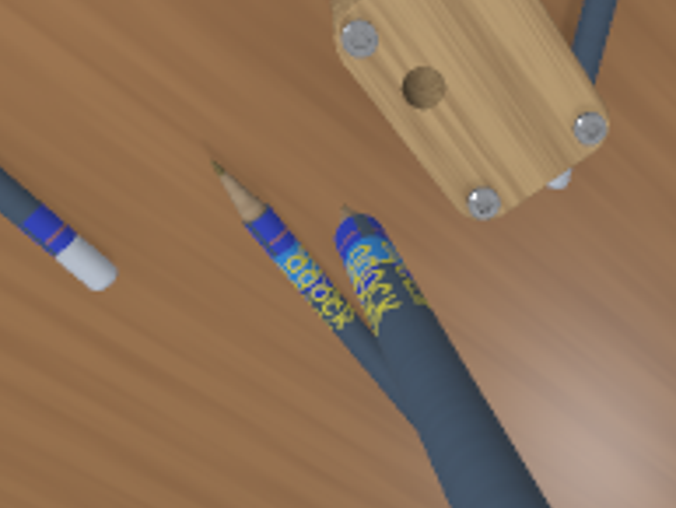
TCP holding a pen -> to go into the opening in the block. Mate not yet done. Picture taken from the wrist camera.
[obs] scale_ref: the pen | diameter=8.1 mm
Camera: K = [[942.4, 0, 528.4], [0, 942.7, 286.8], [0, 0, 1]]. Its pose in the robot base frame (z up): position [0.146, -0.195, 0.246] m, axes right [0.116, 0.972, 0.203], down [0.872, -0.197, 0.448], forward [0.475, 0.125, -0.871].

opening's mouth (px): [423, 88]
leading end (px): [344, 207]
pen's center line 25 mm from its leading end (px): [368, 254]
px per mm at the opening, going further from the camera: 5.0
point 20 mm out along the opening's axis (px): [435, 117]
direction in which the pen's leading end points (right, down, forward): [-0.32, -0.36, 0.87]
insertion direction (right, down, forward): [-0.20, -0.45, 0.87]
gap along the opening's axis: 0.0252 m
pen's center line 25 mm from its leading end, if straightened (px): [349, 267]
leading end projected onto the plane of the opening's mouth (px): [340, 160]
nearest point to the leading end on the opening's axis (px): [439, 126]
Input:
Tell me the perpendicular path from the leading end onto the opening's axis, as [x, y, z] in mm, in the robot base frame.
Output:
[-11.6, 19.1, 0.0]
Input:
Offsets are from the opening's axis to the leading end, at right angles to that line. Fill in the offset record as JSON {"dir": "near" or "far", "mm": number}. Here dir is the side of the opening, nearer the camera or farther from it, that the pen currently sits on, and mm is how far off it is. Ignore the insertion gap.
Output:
{"dir": "far", "mm": 11.2}
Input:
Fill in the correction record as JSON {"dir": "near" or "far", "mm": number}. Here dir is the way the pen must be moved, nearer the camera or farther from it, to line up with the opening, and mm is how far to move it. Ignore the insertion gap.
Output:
{"dir": "near", "mm": 11.2}
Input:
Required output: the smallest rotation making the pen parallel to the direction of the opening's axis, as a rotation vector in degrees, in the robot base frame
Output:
[8, 4, 0]
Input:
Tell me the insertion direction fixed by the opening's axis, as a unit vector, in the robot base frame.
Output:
[0.00, 0.00, -1.00]
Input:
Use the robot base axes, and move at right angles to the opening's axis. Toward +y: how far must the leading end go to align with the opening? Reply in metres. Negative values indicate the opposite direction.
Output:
+0.0191
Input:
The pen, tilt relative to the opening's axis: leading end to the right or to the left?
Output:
left
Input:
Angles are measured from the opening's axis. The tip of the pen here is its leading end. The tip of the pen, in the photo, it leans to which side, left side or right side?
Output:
left
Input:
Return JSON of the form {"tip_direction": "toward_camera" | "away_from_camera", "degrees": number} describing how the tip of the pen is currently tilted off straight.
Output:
{"tip_direction": "away_from_camera", "degrees": 3}
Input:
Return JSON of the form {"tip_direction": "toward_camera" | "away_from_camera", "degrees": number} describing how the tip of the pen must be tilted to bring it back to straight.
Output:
{"tip_direction": "toward_camera", "degrees": 3}
